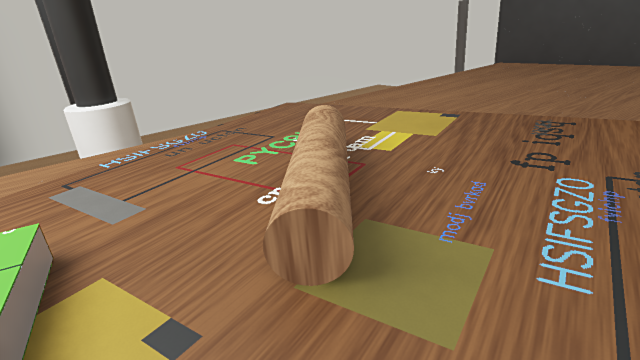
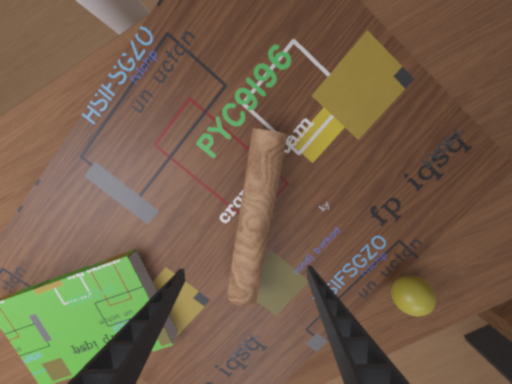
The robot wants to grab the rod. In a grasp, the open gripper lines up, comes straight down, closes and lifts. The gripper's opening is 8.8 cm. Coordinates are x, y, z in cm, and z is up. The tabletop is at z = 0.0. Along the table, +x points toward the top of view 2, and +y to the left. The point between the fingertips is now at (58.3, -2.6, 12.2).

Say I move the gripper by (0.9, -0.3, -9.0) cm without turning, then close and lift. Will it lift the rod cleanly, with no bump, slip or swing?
No
